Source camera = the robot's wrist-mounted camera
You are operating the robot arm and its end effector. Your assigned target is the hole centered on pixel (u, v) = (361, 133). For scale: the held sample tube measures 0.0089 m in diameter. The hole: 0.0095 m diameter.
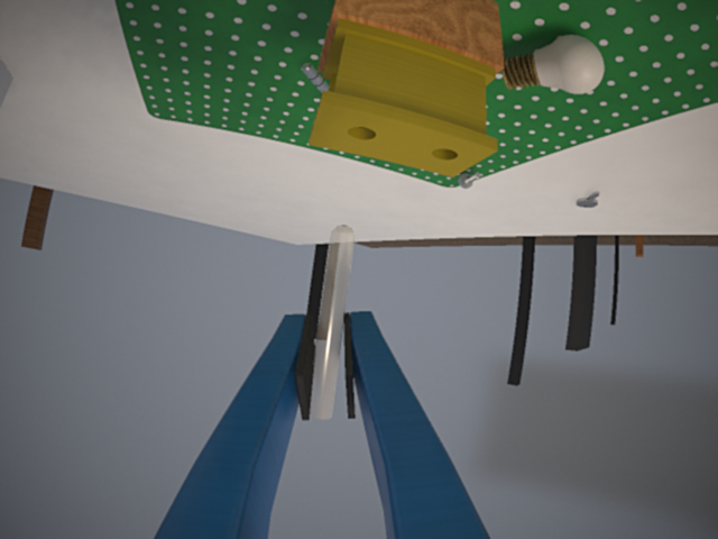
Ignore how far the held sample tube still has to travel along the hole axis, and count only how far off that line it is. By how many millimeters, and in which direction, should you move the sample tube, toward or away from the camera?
19.2 mm toward the camera
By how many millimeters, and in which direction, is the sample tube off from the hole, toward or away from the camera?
19.2 mm away from the camera
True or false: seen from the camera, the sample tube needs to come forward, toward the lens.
True
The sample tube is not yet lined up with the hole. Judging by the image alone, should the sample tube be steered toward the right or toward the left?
Toward the right
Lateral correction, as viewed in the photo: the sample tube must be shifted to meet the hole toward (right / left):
Right
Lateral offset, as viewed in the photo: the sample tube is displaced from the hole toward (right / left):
Left
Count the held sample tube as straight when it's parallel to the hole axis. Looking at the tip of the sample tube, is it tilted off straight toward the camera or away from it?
Away
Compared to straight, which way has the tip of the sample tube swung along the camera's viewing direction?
Away from the camera
